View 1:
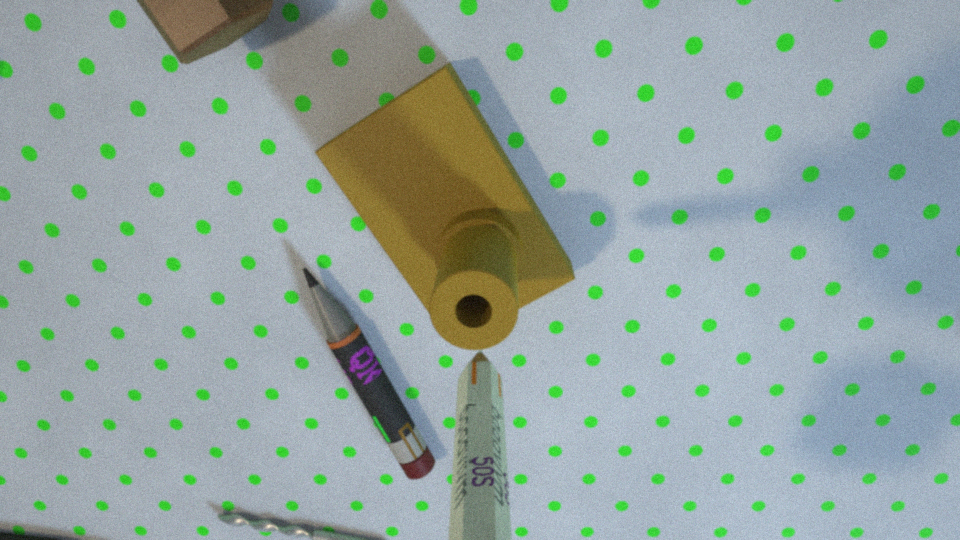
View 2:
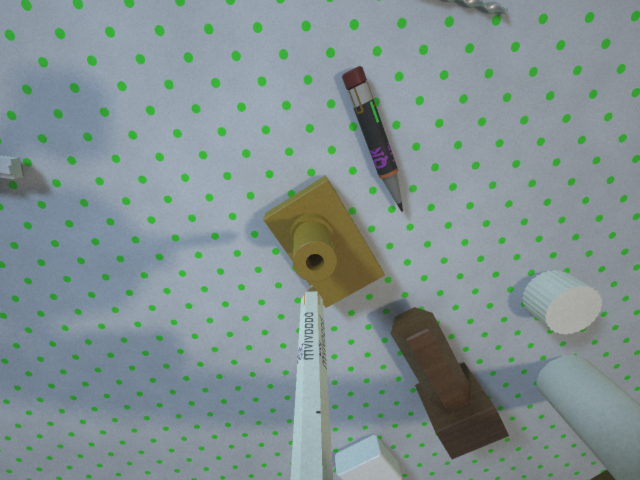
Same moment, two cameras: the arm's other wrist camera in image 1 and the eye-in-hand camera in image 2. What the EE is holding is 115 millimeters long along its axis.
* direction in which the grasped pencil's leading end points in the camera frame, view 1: [0.00, -0.37, 0.93]
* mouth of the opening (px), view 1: (473, 311)
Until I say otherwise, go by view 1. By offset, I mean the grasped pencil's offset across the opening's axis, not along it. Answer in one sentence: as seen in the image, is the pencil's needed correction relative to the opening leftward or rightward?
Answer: Its needed correction is leftward.
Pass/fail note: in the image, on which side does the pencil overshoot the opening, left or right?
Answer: Right
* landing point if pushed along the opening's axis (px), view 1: (483, 307)
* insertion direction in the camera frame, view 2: [-0.04, -0.36, 0.93]
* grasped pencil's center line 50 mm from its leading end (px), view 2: (311, 369)
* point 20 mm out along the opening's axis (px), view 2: (317, 280)
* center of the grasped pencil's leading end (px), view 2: (311, 286)
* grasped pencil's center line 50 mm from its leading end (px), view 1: (480, 517)
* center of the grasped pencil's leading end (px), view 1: (480, 352)
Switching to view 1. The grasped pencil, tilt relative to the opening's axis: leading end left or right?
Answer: left
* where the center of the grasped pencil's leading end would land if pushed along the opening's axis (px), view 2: (310, 264)
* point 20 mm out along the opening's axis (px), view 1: (469, 350)
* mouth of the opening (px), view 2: (315, 262)
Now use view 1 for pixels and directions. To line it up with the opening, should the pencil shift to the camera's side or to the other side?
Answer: the other side
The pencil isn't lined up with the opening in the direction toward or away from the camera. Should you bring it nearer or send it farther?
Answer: Farther
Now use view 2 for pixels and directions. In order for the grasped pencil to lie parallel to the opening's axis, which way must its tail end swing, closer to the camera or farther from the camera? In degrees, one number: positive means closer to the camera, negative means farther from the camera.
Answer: 0
